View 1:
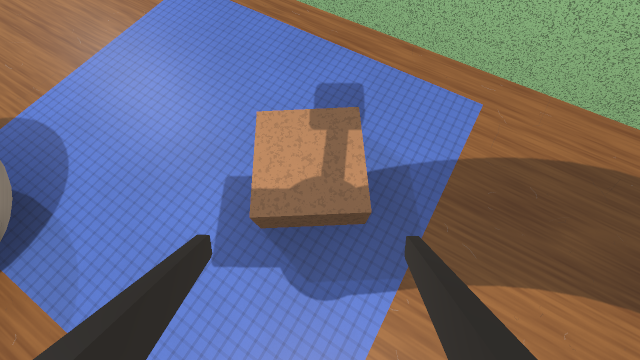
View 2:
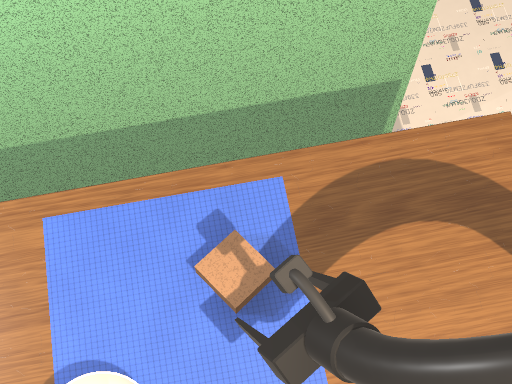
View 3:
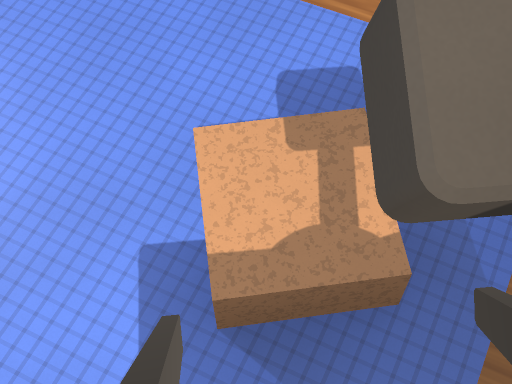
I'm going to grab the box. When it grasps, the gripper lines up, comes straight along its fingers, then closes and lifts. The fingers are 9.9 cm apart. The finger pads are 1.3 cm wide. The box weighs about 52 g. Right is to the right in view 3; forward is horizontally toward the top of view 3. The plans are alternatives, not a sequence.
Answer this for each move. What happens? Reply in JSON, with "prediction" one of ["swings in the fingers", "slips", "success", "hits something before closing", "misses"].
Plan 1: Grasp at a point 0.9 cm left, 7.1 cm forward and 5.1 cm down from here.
{"prediction": "success"}
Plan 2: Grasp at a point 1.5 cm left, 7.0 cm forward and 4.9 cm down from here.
{"prediction": "success"}
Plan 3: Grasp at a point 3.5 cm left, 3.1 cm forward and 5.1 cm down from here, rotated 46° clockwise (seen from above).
{"prediction": "slips"}
